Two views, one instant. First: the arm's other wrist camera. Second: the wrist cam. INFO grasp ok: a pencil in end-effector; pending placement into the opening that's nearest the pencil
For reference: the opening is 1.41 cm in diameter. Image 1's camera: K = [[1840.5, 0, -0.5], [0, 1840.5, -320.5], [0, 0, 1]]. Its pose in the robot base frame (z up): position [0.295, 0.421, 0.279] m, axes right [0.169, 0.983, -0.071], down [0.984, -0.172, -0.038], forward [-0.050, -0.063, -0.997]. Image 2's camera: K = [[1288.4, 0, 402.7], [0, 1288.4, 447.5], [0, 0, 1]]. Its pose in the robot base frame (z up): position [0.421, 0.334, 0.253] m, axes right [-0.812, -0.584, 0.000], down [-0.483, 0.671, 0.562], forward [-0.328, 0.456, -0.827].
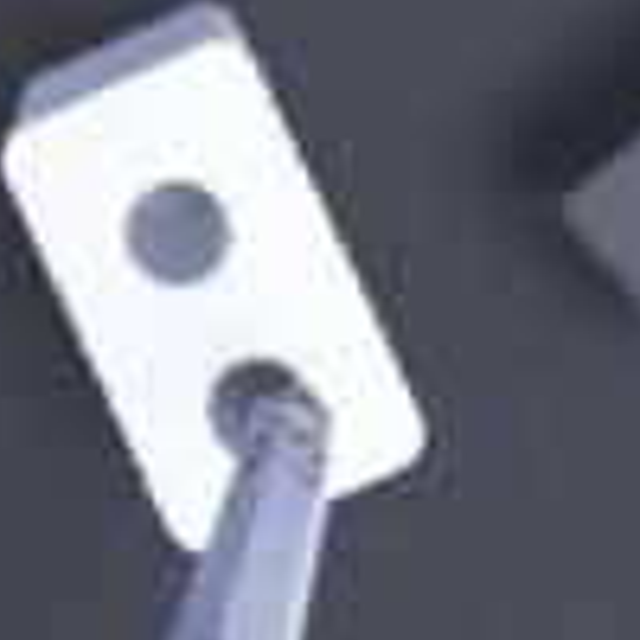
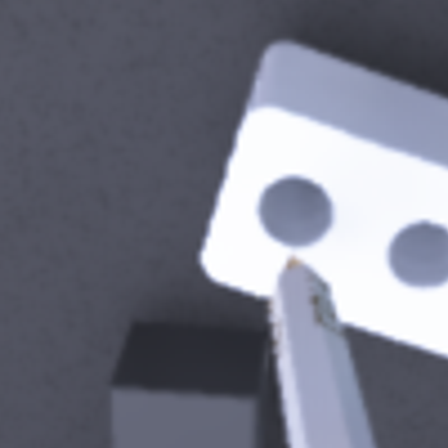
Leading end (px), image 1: (308, 381)
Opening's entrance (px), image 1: (261, 413)
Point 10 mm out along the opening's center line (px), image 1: (267, 442)
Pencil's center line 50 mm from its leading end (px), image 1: (267, 531)
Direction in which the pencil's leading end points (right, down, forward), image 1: [0.24, 0.07, 0.97]
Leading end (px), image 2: (291, 254)
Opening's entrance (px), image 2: (295, 213)
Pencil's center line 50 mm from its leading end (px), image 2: (315, 369)
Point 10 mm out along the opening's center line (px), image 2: (291, 236)
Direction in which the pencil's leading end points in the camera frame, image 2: [-0.15, -0.47, 0.87]
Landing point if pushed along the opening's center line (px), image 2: (292, 250)
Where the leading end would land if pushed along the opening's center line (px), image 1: (307, 377)
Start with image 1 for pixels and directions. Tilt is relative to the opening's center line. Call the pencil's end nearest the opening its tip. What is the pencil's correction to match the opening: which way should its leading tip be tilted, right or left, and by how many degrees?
Left, 9 degrees
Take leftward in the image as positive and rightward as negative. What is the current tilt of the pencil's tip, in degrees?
-9°
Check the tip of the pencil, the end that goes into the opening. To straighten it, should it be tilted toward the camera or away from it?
Toward the camera
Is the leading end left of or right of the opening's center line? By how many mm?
Right, 6.7 mm
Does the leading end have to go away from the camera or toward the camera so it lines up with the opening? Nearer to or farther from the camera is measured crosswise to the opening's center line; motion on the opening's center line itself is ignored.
Away
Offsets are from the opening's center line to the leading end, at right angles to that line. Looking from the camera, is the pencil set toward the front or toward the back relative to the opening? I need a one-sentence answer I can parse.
It is set toward the front.
